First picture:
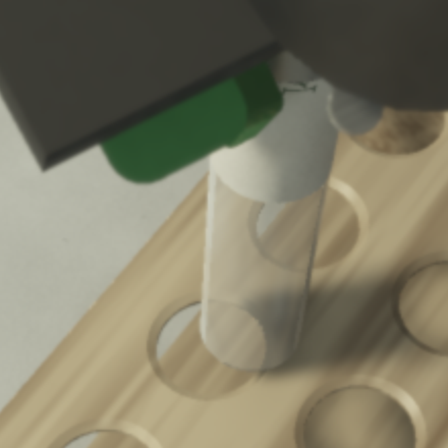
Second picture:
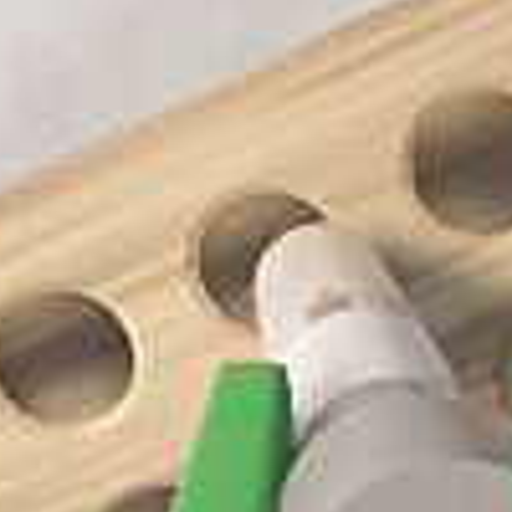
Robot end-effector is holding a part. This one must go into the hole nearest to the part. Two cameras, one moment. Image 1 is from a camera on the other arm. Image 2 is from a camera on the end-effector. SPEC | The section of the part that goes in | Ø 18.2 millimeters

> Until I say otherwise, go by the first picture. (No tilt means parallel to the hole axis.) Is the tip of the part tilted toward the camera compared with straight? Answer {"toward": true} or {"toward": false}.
{"toward": true}
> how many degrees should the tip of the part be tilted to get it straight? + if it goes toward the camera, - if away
-3°
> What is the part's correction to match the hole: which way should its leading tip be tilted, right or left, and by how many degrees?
Right, 5 degrees
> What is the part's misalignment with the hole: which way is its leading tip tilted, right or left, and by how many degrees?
Left, 5 degrees
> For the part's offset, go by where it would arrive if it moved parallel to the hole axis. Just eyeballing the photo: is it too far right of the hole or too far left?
It's too far right.
